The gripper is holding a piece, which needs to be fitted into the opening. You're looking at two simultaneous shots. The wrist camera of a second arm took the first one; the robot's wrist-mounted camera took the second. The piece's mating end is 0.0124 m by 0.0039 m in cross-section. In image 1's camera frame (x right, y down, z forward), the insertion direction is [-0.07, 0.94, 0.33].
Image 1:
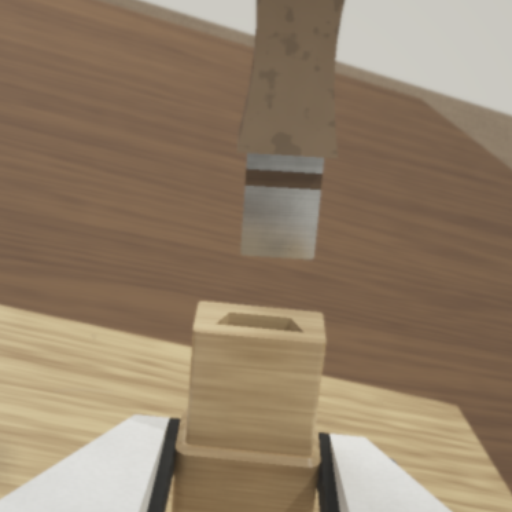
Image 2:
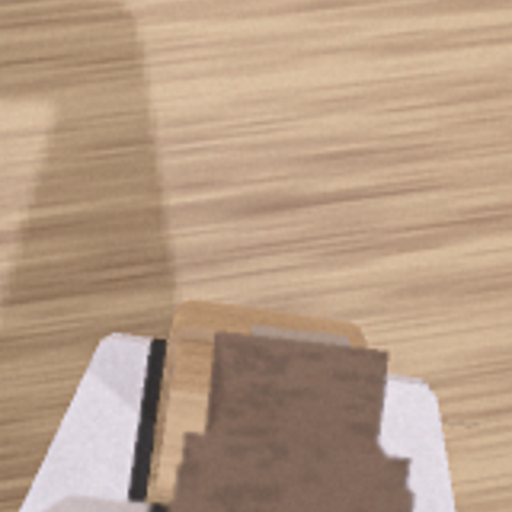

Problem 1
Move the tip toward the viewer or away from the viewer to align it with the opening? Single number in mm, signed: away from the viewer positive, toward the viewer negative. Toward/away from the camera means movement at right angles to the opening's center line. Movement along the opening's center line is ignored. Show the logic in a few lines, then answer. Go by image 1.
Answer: Image 1: tip at (276,253), opening at (259,321)
Image 2: tip at (298,348), opening at (259,456)
Let g be the gap along the axis, d the offset away from image 1's camera, and s the offset to the right in image 1
s ≈ 1.6 mm
In image 1 it looks 11.8 mm out along the axis: 0.91 g + 0.42 d = 11.8
In image 2 it looks -10.8 mm out along the axis: 0.29 g - 0.95 d + 0.12 s = -10.8
Solving: g = 6.7 mm, d = 13.6 mm
So: -13.6
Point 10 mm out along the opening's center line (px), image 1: (265,262)
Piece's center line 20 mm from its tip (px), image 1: (286,139)
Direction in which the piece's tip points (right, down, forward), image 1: [-0.05, 0.93, 0.36]
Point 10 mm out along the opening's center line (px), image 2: (258,486)
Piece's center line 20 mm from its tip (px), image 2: (294,408)
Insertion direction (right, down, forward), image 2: [0.05, -0.10, 0.99]
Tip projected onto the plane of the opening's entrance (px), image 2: (297,332)
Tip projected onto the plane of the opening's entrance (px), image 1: (272,289)
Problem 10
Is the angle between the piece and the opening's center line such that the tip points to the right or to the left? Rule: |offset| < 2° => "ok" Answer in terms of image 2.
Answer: ok
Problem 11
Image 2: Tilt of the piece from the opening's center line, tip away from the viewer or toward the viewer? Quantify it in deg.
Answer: Toward, 2°
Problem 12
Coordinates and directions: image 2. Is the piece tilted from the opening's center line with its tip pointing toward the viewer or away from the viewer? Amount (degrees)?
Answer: Toward, 2°
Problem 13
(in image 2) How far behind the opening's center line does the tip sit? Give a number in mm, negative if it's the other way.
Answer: -13.2
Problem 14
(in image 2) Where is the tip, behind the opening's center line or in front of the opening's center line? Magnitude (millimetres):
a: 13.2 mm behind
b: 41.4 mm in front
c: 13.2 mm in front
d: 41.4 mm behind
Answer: c
